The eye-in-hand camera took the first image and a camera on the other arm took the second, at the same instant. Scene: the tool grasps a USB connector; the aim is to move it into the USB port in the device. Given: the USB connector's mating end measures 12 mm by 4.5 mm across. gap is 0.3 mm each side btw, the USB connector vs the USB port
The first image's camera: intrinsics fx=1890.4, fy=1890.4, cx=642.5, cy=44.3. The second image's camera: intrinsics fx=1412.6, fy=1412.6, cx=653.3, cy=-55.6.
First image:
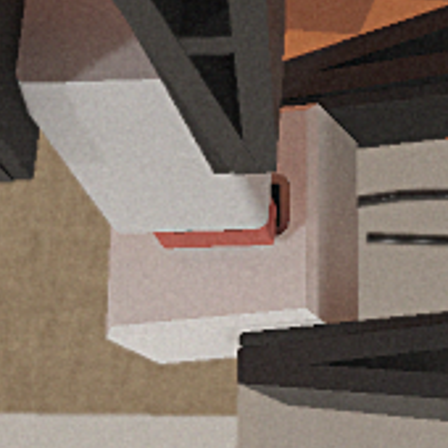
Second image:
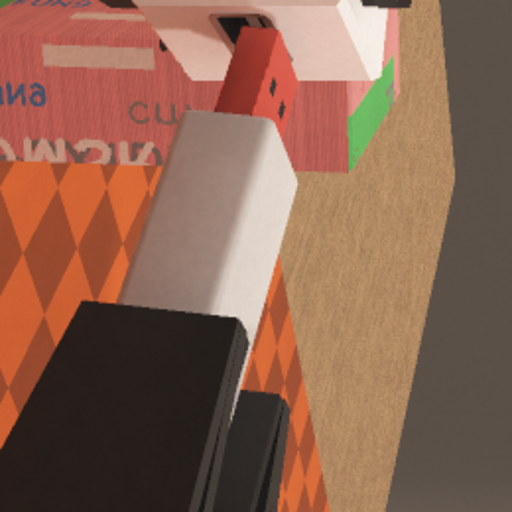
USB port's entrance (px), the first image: (225, 210)
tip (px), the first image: (220, 228)
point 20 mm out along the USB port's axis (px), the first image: (154, 157)
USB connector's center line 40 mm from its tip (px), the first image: (122, 65)
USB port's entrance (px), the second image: (251, 39)
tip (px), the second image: (271, 54)
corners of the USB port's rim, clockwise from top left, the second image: (215, 16), (260, 16), (285, 60), (244, 60)
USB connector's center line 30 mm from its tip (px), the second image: (194, 299)
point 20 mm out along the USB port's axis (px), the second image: (227, 204)
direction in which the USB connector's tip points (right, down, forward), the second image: [0.11, -0.80, 0.59]
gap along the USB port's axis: 2.0 mm
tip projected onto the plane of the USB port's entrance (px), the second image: (273, 38)
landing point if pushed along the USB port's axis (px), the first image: (226, 232)
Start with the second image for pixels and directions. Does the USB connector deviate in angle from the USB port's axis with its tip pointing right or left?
right
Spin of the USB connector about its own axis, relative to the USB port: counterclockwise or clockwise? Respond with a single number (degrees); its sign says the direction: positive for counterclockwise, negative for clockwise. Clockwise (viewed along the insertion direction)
-1
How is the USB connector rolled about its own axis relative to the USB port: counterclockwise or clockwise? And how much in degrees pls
clockwise, 1 degree
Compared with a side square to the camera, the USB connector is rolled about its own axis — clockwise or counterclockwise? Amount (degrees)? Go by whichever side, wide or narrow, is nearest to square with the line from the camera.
counterclockwise, 19 degrees
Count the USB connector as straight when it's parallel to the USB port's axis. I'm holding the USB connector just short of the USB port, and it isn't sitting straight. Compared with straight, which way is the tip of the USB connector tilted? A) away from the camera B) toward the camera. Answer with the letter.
A
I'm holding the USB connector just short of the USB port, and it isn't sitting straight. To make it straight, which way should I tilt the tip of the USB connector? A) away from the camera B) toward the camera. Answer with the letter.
B
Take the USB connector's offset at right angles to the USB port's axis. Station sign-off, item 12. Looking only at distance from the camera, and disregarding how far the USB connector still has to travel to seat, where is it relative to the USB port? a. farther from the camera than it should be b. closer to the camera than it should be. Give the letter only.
b
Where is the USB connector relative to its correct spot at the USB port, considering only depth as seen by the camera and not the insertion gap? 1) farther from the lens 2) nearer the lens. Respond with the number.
2
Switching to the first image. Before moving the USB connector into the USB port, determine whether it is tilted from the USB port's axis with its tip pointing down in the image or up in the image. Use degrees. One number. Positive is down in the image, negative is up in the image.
7
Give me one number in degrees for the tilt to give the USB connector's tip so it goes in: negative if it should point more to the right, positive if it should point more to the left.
-8°
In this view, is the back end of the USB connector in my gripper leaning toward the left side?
No
